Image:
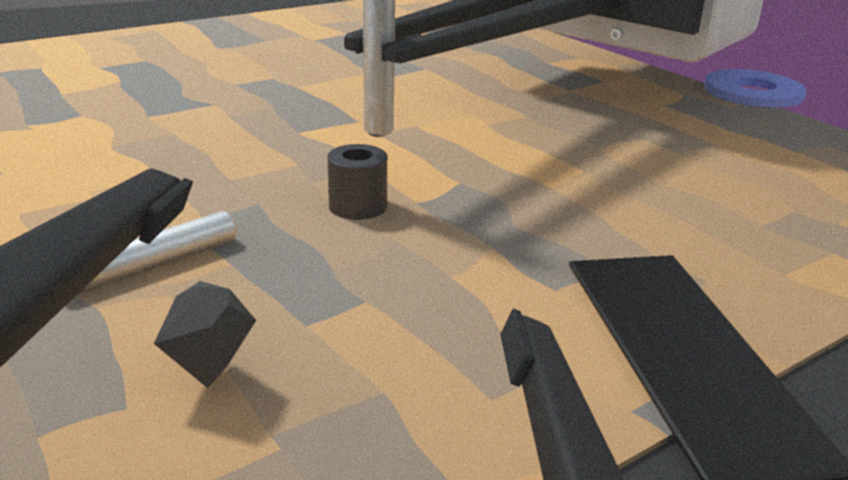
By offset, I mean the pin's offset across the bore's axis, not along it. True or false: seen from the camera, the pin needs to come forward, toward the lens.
True
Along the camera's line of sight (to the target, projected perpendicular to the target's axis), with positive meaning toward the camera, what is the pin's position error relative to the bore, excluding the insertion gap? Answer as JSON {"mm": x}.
{"mm": -1.8}
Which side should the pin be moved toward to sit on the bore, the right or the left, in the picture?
left
